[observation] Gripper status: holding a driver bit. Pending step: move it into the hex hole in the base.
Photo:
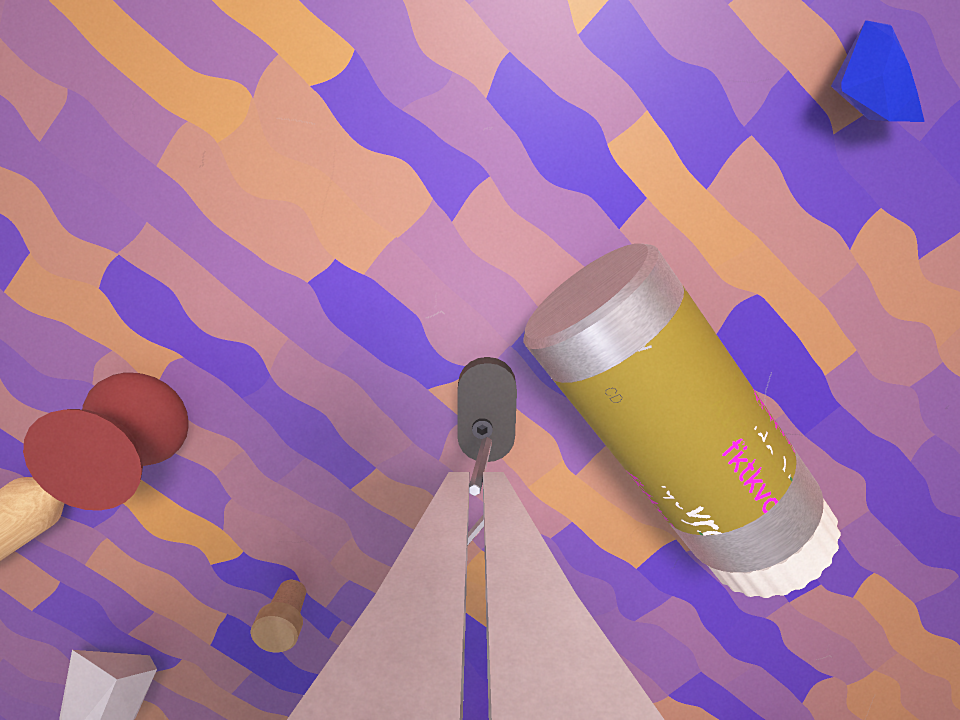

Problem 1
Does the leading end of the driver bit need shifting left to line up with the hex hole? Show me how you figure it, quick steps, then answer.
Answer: Tip at x=487, y=441, hex hole at x=482, y=429
Gap along the axis ≈ 15.2 mm
Pushed straight in, it lands at x=486, y=420
Its miss has a component of 4.2 px right
Scale that way ≈ 2.94 px/mm
Offset = 4.2 / 2.94 = 1.4 mm
=> Yes
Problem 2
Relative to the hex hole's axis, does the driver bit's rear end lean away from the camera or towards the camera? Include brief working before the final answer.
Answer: Tip at x=487, y=441
30 mm back along its center line: x=475, y=485
If it were straight, that would be at x=488, y=495
The difference has a component of 9.5 px towards the camera
At about 3.26 px/mm, that's 9.5 / 3.26 = 2.9 mm
Its rear end leans asin(2.9 / 30) = 6° that way, so its tip points away from the camera
=> Towards
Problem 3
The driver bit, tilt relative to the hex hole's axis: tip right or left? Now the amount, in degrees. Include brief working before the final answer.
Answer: Tip at x=487, y=441
30 mm back along its center line: x=475, y=485
If it were straight, that would be at x=488, y=495
The difference has a component of 13.0 px left
At about 3.78 px/mm, that's 13.0 / 3.78 = 3.4 mm
Its rear end leans asin(3.4 / 30) = 7° that way, so its tip points right
=> 7° right
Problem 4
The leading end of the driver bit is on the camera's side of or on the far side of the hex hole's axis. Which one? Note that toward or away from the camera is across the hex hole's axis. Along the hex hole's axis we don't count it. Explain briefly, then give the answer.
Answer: Tip at x=487, y=441, hex hole at x=482, y=429
Gap along the axis ≈ 15.2 mm
Pushed straight in, it lands at x=486, y=420
Its miss has a component of 9.4 px towards the camera
Scale that way ≈ 2.65 px/mm
Offset = 9.4 / 2.65 = 3.5 mm
=> Camera's side
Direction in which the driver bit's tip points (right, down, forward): [0.11, -0.25, 0.96]
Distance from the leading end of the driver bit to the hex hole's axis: 3.8 mm
